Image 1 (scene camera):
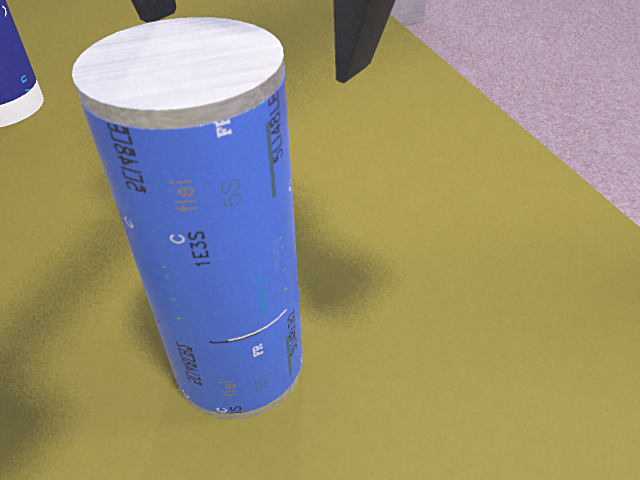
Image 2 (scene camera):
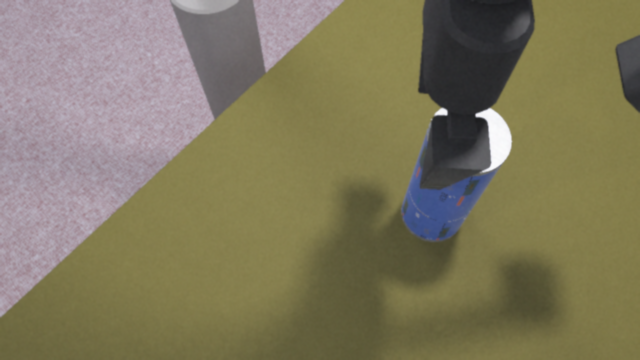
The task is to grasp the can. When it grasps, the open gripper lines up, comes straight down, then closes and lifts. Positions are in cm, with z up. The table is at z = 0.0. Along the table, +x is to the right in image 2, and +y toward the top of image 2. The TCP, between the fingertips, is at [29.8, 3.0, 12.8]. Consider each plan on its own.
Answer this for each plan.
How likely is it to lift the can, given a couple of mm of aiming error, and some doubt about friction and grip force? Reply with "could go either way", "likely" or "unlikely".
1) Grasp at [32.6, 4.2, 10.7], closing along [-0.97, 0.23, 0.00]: likely
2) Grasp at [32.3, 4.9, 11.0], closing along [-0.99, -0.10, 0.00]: could go either way
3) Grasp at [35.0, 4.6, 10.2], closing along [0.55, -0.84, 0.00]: unlikely
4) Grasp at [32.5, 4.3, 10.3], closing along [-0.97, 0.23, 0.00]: likely
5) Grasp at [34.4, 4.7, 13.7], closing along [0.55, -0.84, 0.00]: unlikely
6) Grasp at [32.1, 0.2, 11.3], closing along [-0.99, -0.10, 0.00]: unlikely
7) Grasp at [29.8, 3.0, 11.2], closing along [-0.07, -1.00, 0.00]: unlikely
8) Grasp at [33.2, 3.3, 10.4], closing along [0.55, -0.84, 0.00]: likely
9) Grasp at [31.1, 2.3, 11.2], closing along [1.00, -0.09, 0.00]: unlikely
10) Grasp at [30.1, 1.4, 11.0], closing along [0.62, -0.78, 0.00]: unlikely
